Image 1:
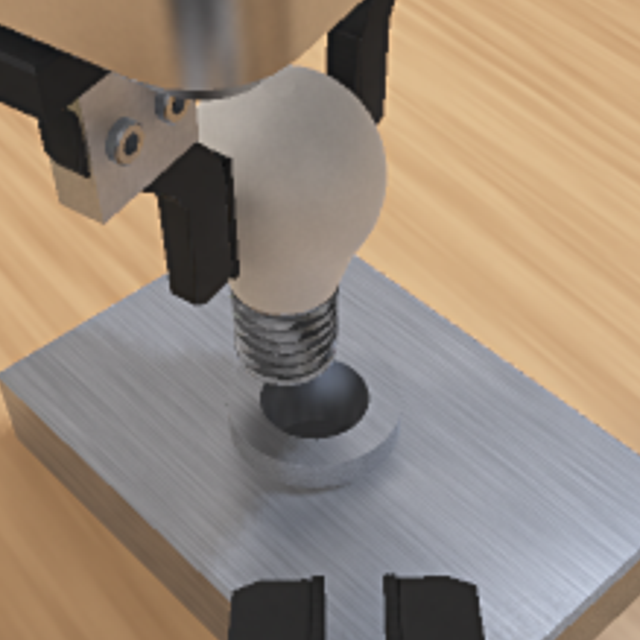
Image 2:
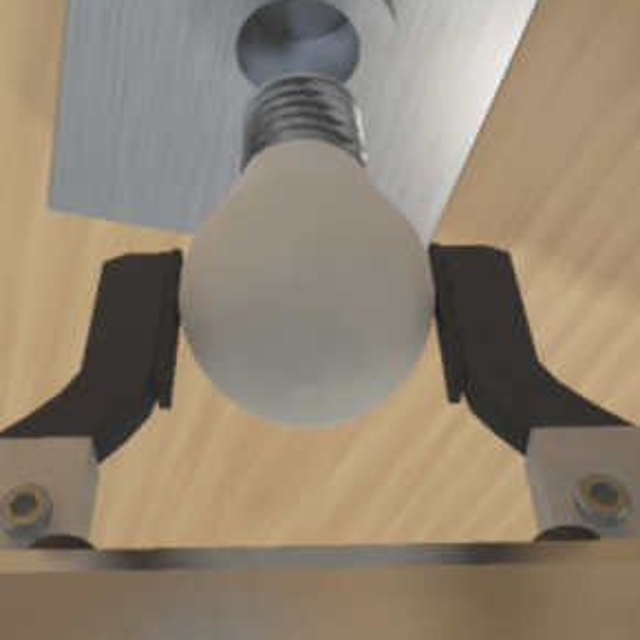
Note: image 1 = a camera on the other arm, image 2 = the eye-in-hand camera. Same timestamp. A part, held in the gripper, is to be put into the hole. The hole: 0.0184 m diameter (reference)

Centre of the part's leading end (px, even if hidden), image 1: [286, 349]
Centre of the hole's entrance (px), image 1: [314, 396]
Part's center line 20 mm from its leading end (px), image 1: [283, 258]
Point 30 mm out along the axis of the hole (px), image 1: [313, 261]
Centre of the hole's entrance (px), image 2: [297, 51]
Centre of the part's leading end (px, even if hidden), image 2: [301, 116]
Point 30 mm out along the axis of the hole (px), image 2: [295, 184]
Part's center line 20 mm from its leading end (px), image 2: [304, 207]
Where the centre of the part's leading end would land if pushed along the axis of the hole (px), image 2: [302, 79]
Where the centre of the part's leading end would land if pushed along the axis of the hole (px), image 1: [287, 386]
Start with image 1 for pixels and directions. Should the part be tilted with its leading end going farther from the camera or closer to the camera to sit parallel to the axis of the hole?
Closer
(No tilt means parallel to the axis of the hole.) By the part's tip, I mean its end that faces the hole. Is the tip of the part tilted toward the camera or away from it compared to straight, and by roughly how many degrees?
Away from the camera, 2°
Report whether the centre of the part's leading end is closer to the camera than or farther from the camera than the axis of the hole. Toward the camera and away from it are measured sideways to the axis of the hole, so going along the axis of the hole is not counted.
Farther
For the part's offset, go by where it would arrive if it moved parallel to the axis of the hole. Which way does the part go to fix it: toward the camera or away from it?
Toward the camera, 2.4 mm.
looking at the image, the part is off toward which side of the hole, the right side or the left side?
the left side
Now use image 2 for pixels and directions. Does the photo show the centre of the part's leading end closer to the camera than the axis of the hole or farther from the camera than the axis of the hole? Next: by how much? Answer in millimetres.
5.1 mm farther
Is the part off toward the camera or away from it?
away
